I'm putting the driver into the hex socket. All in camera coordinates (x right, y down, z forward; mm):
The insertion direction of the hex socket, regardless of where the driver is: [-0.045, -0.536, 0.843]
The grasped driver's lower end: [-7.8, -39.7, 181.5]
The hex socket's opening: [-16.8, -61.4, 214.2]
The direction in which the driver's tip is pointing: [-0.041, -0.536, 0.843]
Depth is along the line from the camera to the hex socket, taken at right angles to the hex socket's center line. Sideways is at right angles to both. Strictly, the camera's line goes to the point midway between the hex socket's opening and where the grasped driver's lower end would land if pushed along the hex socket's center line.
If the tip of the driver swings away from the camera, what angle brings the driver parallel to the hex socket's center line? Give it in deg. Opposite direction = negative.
0

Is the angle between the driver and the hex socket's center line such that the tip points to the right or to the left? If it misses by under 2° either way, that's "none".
none

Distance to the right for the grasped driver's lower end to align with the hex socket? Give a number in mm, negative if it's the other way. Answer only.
-7
